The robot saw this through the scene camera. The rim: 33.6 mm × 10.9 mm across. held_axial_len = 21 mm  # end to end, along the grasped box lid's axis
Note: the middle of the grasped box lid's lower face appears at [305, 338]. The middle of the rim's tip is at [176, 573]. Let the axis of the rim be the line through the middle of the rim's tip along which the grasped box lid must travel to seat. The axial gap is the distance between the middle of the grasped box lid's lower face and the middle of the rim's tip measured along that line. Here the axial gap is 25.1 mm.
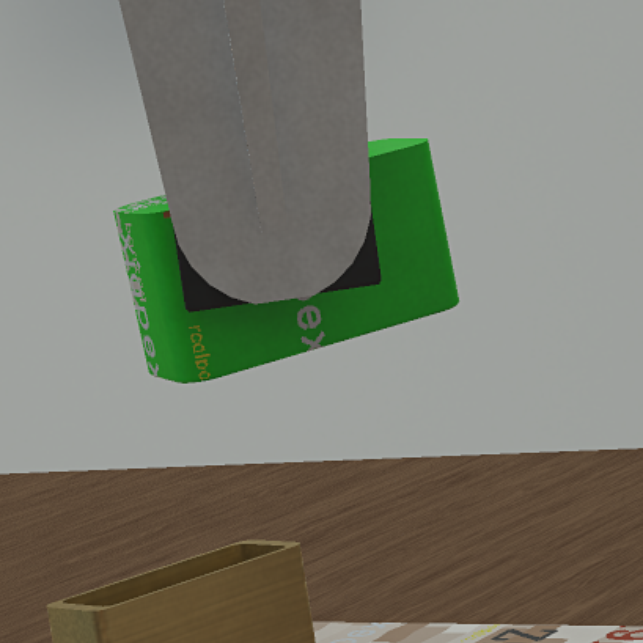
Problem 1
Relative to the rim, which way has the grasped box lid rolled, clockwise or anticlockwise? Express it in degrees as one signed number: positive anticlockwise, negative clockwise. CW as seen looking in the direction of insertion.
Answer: -19.0
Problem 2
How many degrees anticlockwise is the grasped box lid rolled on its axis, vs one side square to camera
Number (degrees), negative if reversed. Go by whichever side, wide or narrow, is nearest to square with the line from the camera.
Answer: 24.0
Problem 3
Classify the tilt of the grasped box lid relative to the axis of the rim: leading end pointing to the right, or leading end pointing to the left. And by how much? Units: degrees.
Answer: Right, 2.9 degrees
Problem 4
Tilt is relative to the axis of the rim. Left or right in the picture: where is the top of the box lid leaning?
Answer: Left
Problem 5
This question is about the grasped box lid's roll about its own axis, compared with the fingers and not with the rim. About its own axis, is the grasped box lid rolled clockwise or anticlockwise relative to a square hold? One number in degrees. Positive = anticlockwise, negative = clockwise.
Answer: 22.8
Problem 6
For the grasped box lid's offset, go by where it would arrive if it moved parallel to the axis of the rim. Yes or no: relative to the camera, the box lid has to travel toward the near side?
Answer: Yes
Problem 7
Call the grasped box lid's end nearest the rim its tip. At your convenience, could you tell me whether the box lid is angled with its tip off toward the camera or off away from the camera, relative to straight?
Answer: Away
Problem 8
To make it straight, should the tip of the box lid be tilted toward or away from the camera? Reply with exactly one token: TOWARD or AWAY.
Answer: TOWARD
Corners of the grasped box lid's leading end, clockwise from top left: [139, 373], [410, 294], [472, 303], [189, 386]
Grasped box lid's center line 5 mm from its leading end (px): [297, 299]
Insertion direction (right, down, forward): [0.16, 0.98, 0.10]
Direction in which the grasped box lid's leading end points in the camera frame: [0.21, 0.96, 0.18]
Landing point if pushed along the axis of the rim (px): [336, 537]
